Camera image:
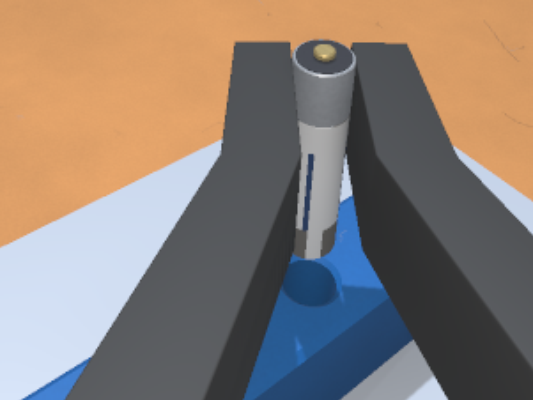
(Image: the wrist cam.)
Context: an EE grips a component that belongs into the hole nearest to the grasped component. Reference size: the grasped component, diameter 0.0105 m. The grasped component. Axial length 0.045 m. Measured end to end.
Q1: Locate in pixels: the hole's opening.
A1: (309, 279)

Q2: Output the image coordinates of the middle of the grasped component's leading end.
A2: (307, 238)

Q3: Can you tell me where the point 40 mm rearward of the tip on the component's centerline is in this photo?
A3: (322, 75)

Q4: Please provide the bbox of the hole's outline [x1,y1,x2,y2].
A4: [282, 256, 336, 302]

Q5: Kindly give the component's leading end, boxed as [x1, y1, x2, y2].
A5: [281, 218, 333, 259]

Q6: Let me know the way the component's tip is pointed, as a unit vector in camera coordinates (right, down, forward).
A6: [0.00, 0.84, 0.54]

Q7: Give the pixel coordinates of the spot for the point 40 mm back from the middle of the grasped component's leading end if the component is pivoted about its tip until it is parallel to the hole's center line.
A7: (341, 76)

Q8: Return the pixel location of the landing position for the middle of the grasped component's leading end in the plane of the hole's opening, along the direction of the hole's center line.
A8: (301, 267)

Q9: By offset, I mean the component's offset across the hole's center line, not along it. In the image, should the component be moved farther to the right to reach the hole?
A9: Yes

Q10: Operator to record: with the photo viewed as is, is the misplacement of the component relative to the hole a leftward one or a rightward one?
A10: Leftward

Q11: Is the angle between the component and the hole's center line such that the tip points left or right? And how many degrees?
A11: Right, 4°
